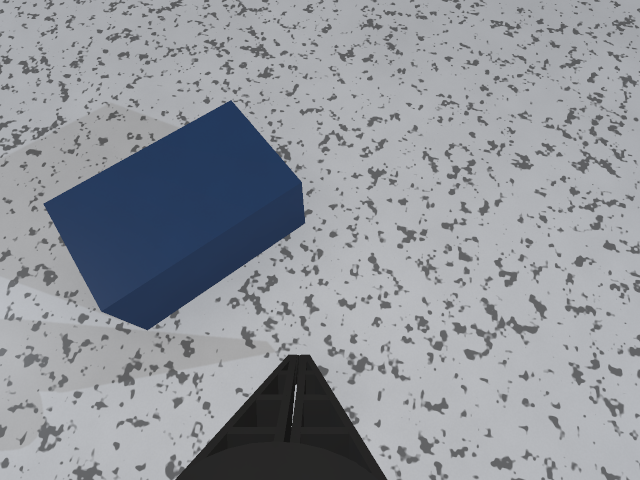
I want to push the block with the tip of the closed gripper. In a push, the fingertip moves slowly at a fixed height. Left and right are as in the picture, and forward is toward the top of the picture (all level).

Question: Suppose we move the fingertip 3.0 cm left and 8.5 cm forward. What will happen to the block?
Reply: It slides, and turns counterclockwise by about 25° (seen from above).
